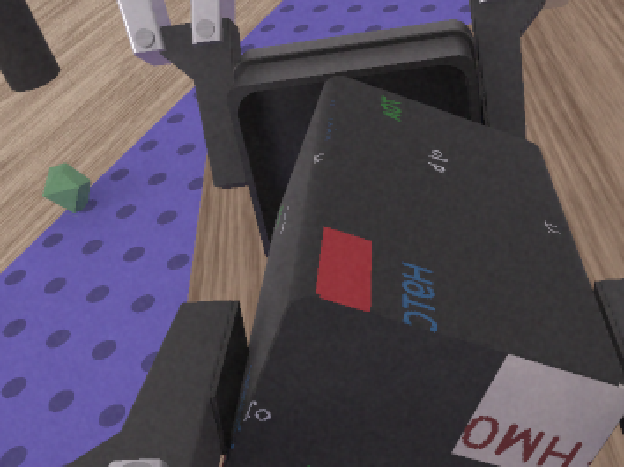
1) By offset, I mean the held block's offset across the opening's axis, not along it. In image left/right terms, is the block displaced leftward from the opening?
No
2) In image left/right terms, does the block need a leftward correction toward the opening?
Yes
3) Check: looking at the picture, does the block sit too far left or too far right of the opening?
Too far right
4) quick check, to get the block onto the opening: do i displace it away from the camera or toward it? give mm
away from the camera, 2.5 mm
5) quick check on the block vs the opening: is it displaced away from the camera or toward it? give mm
toward the camera, 2.5 mm
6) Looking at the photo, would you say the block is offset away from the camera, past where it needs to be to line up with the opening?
No
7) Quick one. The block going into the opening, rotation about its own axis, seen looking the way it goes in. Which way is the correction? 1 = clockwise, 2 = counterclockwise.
2
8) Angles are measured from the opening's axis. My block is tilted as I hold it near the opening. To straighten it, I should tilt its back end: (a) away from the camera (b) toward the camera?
b
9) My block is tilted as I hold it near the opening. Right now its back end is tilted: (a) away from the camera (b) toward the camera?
a
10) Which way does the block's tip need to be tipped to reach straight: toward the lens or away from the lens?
Away from the lens, by 3°.
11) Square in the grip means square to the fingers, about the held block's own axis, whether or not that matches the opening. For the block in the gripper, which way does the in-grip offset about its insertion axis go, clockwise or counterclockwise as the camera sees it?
clockwise
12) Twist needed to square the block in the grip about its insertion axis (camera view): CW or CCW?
CCW
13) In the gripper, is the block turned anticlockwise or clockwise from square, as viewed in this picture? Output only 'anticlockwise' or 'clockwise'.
clockwise
